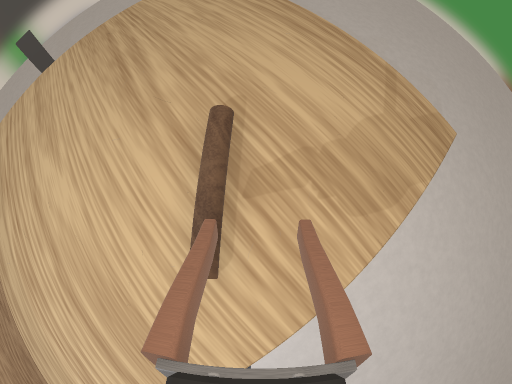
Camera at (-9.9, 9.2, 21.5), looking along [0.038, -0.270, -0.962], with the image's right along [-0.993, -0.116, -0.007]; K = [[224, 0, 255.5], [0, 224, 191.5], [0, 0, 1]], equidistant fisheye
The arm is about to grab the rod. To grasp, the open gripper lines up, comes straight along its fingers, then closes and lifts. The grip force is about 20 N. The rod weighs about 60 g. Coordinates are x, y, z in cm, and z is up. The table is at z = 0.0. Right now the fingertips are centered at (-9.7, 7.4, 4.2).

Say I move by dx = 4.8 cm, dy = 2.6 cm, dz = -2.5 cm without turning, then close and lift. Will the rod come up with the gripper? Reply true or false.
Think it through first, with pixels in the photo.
Open fingertips: (168, 252) and (235, 255)
Their height above the table: 1.7 cm
Way in: clear.
The fingers overlap it by 2.2 cm from their tips.
Width at the pads: 2.7 cm
Once gripped, the pads press on it about 5° from head-on.
Weight: about 60 g
Center of mass: (211, 185)
The pads can hold that.
Answer: true

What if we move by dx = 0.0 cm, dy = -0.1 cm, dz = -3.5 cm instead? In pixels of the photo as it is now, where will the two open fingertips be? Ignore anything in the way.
(224, 232) and (291, 232)

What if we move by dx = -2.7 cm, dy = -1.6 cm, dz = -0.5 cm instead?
(253, 214) and (329, 214)

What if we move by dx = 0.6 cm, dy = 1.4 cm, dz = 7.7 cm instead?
(169, 238) and (311, 241)

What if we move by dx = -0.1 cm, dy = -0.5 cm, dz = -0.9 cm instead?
(221, 224) and (297, 224)
